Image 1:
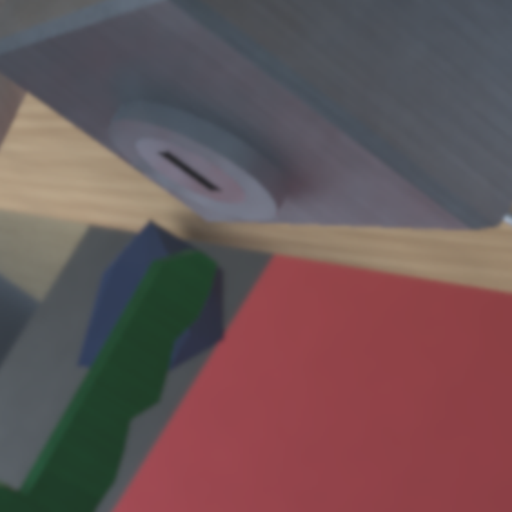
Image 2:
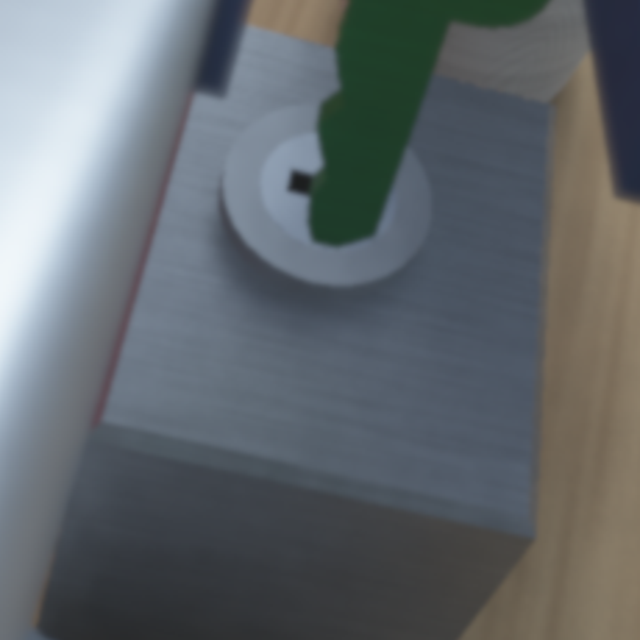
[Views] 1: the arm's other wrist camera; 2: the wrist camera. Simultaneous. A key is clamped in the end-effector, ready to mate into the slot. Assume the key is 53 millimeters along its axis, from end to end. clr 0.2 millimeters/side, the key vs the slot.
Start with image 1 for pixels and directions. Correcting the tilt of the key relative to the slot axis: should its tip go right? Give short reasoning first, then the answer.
Tip at [202, 255]
30 mm back along its center line: [62, 494]
If it were straight, that would be at [55, 490]
The difference has a component of 8.1 px right
At about 9.48 px/mm, that's 8.1 / 9.48 = 0.9 mm
Its back end leans asin(0.9 / 30) = 2° that way, so its tip points left
Final answer: Yes
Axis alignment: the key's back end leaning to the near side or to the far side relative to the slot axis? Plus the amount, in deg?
Far side, 2 degrees
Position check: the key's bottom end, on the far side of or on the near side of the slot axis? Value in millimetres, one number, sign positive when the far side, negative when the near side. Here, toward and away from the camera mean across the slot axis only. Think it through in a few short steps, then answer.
Image 1: tip at [202, 255], slot at [189, 171]
Image 2: tip at [326, 234], slot at [329, 190]
Let g be the gap along the axis, d the offset away from image 1's camera, and s the offset to the right in image 1
s ≈ 6.1 mm
In image 1 it looks 7.1 mm out along the axis: 0.96 g + 0.28 d - 0.01 s = 7.1
In image 2 it looks 1.3 mm across the axis (right is positive): -0.57 d - 0.82 s = 1.3
Solving: g = 10.7 mm, d = -11.1 mm
Final answer: -11.1
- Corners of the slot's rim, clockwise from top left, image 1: [156, 151], [168, 150], [223, 190], [210, 190]
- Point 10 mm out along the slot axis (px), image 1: [144, 243]
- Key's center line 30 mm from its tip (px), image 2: [396, 11]
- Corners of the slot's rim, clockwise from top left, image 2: [291, 168], [371, 188], [367, 211], [286, 191]
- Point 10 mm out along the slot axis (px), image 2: [352, 132]
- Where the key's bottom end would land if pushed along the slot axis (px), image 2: [302, 295]
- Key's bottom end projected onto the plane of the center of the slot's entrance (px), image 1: [254, 172]
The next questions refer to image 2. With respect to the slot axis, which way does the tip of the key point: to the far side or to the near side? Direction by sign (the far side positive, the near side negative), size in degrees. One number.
-1
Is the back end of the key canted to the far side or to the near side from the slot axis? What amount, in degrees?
Far side, 1 degree
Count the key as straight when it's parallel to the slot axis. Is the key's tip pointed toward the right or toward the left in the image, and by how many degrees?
Toward the right, 3°
